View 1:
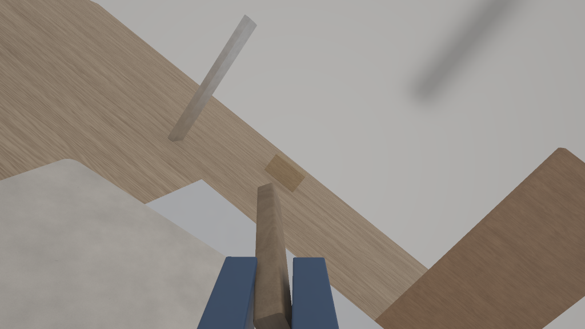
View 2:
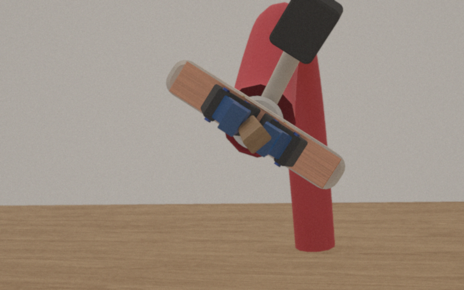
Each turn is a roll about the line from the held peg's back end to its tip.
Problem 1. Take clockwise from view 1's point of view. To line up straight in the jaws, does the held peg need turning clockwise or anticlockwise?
clockwise
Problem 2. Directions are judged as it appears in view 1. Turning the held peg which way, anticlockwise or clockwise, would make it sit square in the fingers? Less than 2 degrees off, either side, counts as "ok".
clockwise
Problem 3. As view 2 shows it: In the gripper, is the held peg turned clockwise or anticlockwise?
clockwise
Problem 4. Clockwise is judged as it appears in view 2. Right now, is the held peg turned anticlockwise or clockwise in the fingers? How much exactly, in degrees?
18 degrees clockwise
